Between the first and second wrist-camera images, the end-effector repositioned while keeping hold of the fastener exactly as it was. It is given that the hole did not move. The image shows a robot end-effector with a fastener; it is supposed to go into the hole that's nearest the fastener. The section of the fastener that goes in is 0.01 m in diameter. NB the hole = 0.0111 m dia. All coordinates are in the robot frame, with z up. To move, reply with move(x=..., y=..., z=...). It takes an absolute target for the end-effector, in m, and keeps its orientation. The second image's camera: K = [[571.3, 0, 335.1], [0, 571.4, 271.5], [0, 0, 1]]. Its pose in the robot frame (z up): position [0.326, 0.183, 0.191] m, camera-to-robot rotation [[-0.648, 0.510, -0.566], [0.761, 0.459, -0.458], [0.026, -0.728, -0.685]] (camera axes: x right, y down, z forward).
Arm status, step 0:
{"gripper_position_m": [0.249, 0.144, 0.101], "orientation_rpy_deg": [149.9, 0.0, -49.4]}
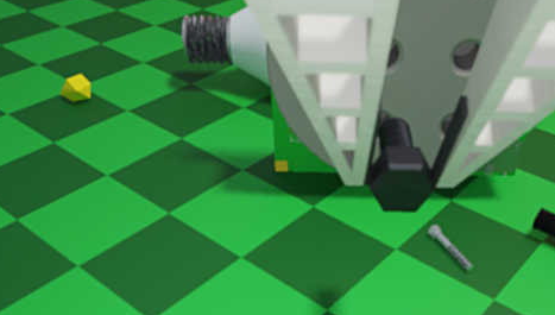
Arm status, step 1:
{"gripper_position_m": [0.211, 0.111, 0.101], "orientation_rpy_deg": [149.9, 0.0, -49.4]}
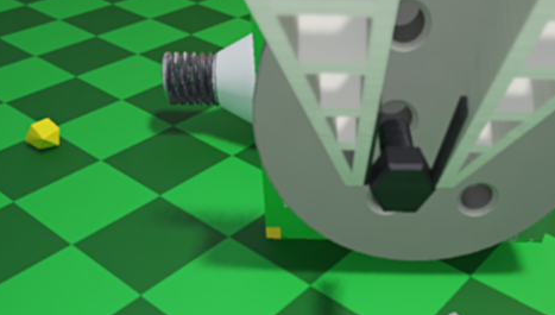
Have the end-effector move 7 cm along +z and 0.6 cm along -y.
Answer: move(x=0.211, y=0.105, z=0.171)
